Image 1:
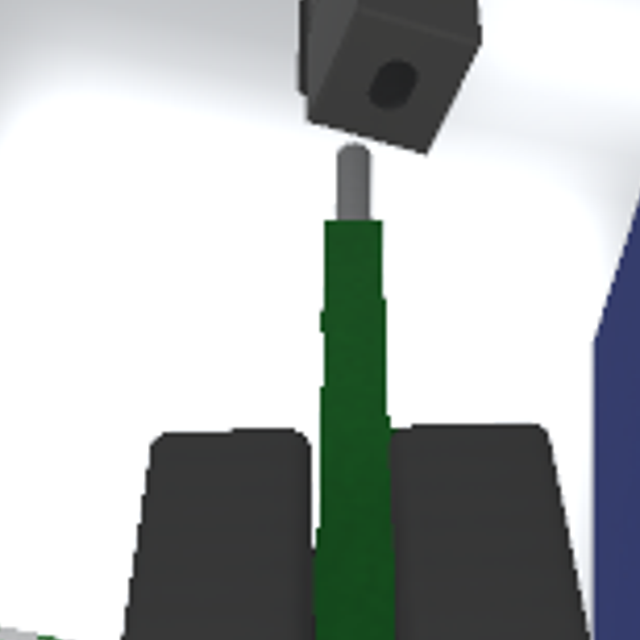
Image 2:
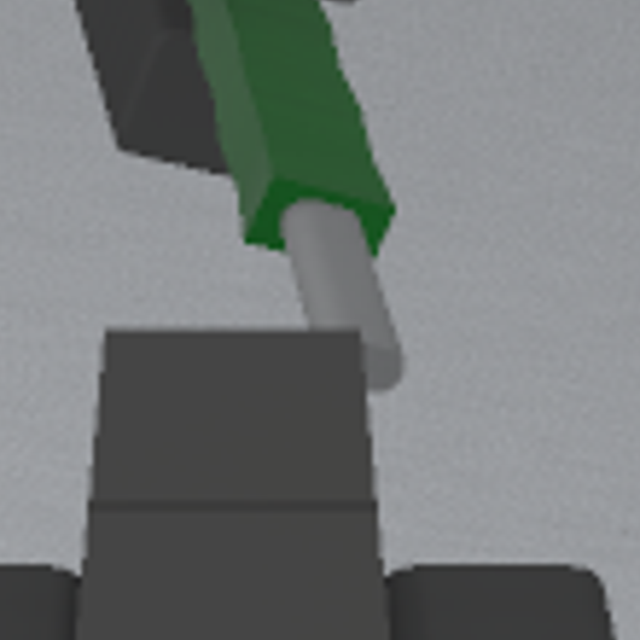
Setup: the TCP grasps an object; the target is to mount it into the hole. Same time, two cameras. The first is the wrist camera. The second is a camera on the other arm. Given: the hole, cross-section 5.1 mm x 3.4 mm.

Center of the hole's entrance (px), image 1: (393, 85)
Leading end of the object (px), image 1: (354, 165)
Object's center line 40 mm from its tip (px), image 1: (355, 533)
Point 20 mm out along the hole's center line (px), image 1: (400, 260)
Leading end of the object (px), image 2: (363, 367)
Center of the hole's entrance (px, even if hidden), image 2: (232, 417)
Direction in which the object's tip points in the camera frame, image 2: [0.13, 0.38, -0.91]
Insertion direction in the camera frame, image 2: [0.00, 0.34, -0.94]
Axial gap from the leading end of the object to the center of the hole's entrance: 2.9 mm
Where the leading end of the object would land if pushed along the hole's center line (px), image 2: (366, 400)
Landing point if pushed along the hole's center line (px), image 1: (353, 142)
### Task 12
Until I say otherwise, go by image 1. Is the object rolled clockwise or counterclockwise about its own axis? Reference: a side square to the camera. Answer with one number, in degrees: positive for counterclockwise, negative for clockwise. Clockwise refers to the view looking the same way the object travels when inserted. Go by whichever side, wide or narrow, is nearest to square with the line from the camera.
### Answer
1
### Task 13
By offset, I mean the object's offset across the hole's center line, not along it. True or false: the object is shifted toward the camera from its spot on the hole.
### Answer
False
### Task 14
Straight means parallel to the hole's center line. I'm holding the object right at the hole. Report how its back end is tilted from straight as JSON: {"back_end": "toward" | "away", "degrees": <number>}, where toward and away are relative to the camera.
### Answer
{"back_end": "toward", "degrees": 8}
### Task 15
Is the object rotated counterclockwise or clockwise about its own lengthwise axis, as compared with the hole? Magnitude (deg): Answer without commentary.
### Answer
Counterclockwise, 21°
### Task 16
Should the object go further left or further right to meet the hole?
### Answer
right
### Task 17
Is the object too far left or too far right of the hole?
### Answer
left
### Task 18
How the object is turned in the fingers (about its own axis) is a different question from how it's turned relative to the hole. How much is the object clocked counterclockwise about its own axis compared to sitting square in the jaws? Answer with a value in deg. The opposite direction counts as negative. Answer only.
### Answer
0
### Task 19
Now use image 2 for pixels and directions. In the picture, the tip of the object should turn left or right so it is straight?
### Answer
left
